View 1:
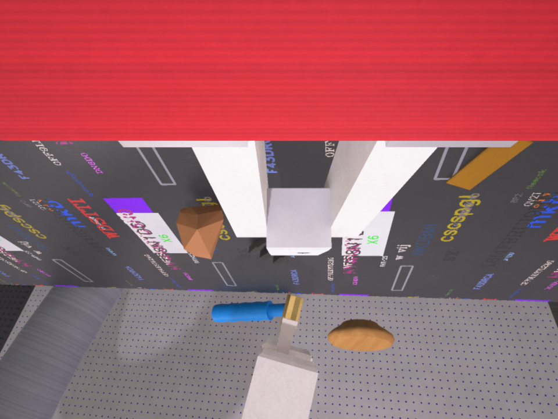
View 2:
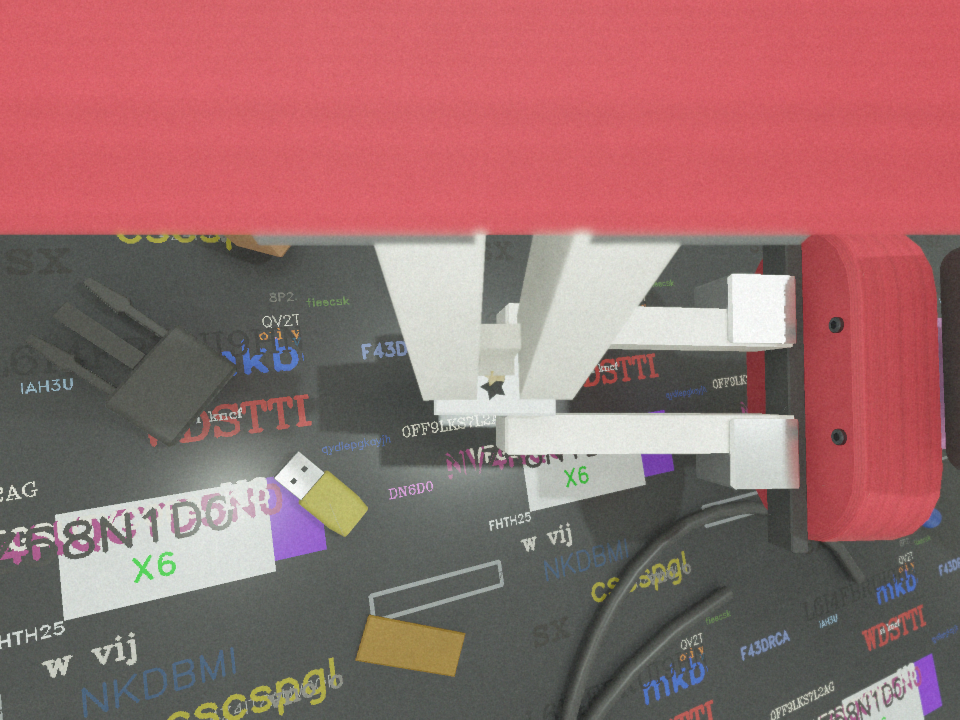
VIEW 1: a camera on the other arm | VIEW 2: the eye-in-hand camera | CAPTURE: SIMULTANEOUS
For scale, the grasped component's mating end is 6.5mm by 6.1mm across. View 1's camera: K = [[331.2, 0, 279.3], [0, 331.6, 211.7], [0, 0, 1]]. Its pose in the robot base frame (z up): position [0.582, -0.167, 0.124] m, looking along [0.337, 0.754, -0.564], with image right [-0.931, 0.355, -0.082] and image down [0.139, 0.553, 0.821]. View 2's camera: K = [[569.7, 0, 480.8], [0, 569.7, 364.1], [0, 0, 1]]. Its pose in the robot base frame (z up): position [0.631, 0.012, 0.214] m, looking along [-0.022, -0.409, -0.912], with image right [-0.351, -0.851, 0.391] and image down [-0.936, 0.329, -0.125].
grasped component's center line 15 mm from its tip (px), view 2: (495,356)
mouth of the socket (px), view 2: (493,386)
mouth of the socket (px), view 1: (303,253)

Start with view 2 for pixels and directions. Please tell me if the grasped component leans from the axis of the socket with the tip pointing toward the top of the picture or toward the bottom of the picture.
down

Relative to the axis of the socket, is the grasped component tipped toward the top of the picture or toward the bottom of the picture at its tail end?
up
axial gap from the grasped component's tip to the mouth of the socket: 16.4 mm
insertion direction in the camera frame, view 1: [0.00, -0.98, 0.18]
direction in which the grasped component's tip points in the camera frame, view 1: [0.26, -0.94, 0.21]
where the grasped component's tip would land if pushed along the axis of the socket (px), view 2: (493,376)

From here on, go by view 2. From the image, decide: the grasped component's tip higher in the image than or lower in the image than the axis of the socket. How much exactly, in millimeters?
3.1 mm higher

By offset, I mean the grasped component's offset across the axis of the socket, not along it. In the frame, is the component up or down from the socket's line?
It's up from the line in the frame.
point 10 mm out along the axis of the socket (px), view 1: (303,279)
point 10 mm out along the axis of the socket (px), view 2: (493,386)
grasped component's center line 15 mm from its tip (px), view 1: (285,336)
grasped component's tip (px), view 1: (295,296)
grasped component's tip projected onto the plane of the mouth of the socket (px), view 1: (295,253)
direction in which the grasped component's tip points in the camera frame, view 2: [-0.02, 0.30, 0.95]

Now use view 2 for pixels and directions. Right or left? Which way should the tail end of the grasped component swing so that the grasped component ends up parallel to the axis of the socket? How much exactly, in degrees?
2° left
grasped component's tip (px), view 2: (493,374)

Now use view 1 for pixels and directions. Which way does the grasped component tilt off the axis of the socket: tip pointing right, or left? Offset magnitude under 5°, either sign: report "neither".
right

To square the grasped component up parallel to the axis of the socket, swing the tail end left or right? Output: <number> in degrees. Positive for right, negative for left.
15
